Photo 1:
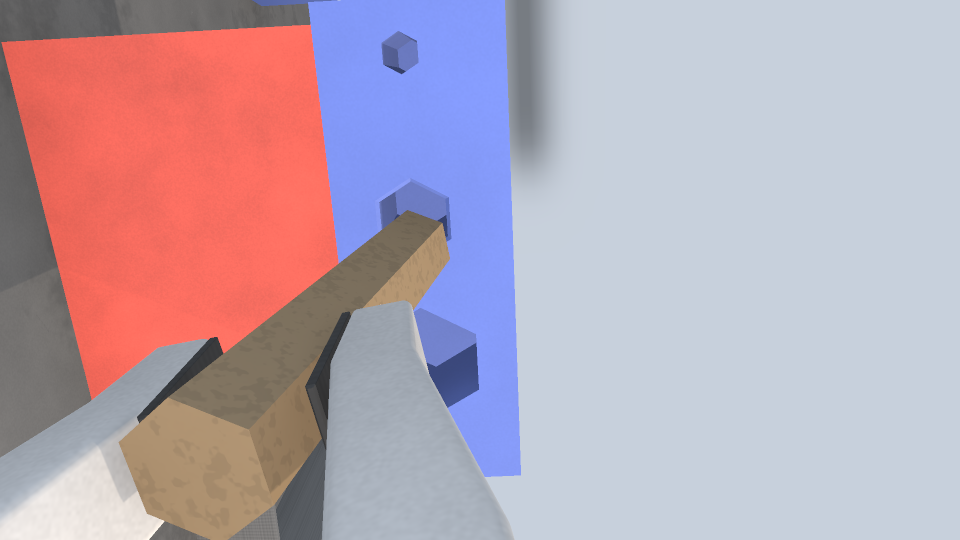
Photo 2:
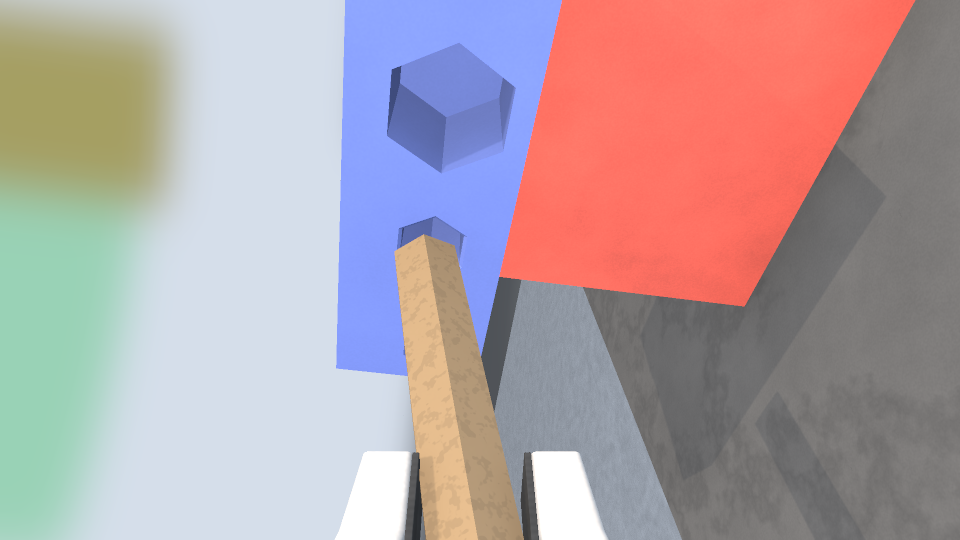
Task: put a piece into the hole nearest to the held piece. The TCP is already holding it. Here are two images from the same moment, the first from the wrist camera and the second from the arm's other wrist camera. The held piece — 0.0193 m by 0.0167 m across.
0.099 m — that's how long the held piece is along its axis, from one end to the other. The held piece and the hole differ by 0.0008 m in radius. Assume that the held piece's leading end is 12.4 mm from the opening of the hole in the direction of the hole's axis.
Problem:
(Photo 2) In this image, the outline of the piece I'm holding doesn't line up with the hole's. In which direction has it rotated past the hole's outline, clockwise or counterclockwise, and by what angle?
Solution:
Counterclockwise, 9°.
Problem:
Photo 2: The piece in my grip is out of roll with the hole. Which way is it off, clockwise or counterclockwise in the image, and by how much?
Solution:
Counterclockwise, by 9°.
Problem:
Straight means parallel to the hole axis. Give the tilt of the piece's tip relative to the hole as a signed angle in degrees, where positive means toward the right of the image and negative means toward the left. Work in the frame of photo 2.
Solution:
-10°
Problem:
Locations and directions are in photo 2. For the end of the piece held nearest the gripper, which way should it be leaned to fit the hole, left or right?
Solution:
left
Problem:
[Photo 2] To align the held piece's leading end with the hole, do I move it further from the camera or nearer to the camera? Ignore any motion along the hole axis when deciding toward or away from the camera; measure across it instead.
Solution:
further
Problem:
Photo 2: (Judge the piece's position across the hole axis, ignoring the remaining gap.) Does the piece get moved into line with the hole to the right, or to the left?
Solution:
right
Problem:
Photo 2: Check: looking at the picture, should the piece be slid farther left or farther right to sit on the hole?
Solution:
Farther right
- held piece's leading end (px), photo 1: (415, 245)
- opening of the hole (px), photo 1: (413, 220)
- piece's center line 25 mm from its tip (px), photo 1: (387, 275)
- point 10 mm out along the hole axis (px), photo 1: (410, 228)
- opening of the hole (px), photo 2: (431, 248)
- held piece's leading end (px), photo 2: (425, 262)
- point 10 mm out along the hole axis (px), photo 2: (429, 269)
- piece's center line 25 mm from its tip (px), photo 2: (435, 323)
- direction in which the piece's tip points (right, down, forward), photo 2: [-0.16, -0.62, 0.76]
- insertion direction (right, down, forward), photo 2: [0.01, -0.62, 0.79]
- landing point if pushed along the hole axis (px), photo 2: (428, 236)
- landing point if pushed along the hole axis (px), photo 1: (419, 234)
